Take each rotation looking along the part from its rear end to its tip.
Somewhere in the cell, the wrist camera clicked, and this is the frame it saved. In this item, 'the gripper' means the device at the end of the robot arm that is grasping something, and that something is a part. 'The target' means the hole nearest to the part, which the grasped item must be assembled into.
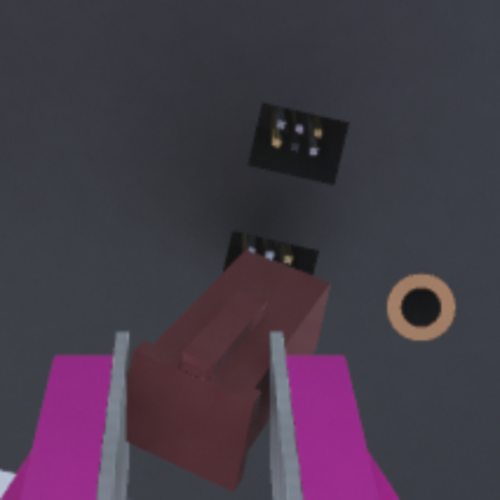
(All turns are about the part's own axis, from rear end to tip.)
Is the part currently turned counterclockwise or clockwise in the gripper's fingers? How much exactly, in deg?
clockwise, 14°
